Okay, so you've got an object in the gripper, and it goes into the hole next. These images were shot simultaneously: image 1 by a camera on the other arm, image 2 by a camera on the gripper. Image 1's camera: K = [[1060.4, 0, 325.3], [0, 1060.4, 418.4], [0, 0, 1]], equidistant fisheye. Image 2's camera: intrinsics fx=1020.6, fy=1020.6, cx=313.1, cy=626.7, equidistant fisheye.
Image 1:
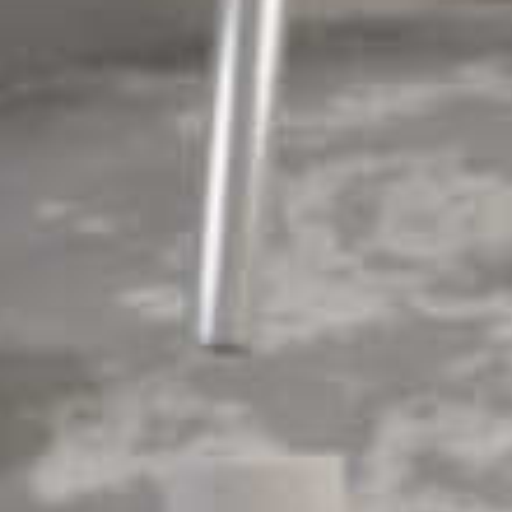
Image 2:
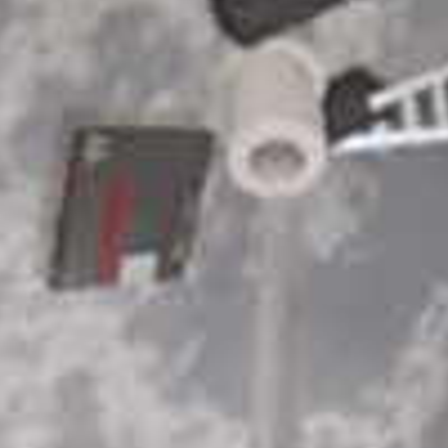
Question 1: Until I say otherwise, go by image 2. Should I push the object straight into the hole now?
Not yet. Swing the object's tail end 4° to the right and 5° away from the viewer, pivoting on its tip. Shift the object 2.2 mm toward the viewer. Then push it straight in.
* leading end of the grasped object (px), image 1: [224, 349]
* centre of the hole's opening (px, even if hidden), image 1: [253, 460]
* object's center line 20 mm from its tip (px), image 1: [241, 135]
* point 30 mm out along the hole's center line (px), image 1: [240, 125]
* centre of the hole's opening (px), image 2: [276, 161]
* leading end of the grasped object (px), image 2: [280, 212]
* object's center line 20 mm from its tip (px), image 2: [278, 298]
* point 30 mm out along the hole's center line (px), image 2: [289, 297]
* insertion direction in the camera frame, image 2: [-0.08, -0.90, 0.43]
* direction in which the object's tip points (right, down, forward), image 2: [-0.01, -0.86, 0.51]
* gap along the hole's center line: 9.7 mm
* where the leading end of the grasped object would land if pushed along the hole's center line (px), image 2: [276, 172]
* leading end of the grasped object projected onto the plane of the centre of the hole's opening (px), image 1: [229, 461]

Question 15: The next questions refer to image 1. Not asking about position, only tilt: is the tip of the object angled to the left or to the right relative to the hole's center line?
left

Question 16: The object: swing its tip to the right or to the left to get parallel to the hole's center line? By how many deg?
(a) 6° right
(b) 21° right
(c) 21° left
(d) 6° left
a
